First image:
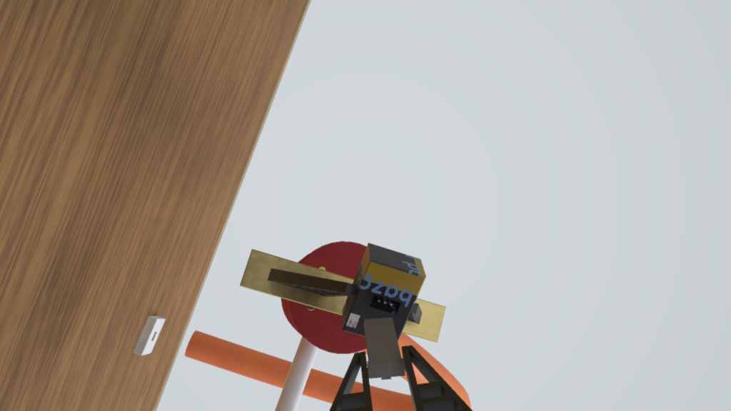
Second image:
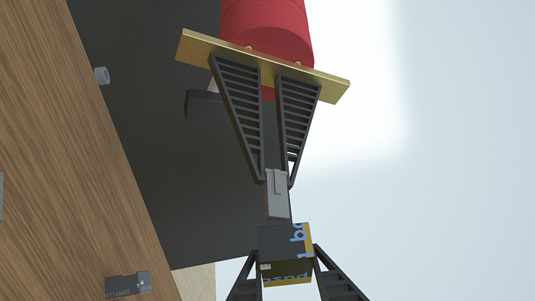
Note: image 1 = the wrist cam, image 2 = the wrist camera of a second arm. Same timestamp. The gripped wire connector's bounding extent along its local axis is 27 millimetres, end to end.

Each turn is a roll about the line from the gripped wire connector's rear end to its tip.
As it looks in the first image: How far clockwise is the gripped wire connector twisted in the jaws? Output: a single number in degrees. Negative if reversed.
4.3

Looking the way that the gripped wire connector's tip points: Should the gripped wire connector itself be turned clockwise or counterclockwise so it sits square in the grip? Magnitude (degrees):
counterclockwise, 4.3°

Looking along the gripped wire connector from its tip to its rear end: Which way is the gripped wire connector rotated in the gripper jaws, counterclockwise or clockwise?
counterclockwise

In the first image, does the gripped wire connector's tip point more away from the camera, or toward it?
away

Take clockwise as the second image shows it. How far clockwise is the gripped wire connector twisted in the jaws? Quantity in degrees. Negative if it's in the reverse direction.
-4.3
